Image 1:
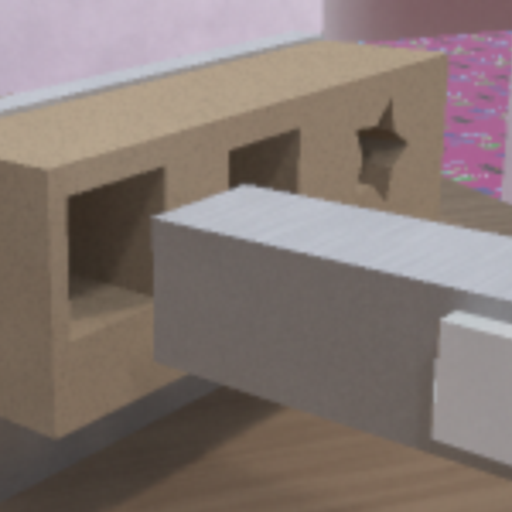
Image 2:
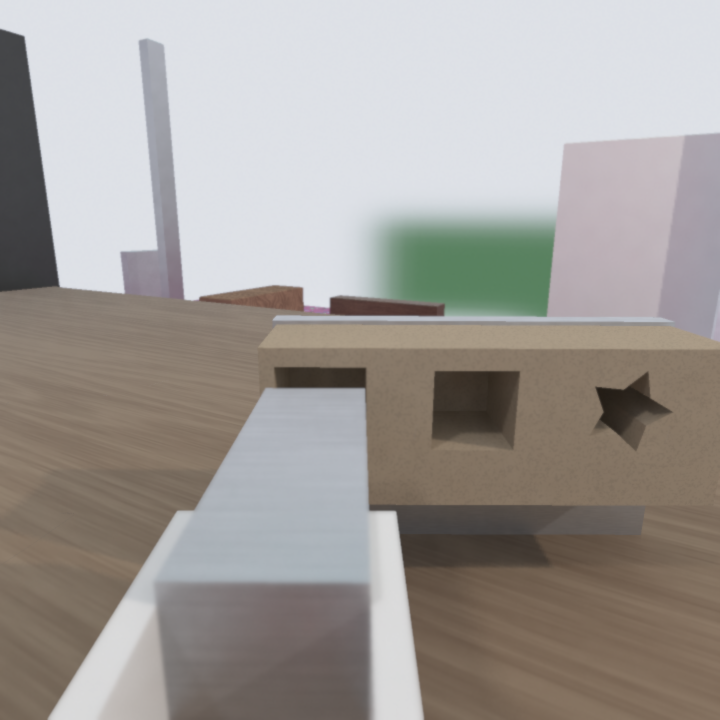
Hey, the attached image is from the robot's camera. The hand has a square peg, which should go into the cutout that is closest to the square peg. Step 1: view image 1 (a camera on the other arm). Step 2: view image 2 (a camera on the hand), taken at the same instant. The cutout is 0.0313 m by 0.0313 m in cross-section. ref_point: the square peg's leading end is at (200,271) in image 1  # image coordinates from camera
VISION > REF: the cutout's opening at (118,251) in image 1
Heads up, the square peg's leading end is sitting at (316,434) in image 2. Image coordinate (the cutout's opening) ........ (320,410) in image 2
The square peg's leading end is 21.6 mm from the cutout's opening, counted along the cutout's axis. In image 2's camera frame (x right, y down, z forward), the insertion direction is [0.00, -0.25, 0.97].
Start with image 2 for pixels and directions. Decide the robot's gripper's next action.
It's lined up and straight, so guide it straight in.
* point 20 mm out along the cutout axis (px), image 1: (193,271)
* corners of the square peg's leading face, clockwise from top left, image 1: (152,217), (245,184), (243,319), (153,361)
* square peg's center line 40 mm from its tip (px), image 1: (378,317)
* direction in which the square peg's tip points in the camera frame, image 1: [-0.71, -0.19, 0.68]
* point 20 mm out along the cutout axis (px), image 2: (316,433)
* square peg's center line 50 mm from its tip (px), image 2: (296,528)
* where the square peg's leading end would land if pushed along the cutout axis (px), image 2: (320,409)
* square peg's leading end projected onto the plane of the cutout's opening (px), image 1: (118,250)

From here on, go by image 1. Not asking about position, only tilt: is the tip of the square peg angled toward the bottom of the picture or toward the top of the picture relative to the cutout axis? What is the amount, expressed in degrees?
0°
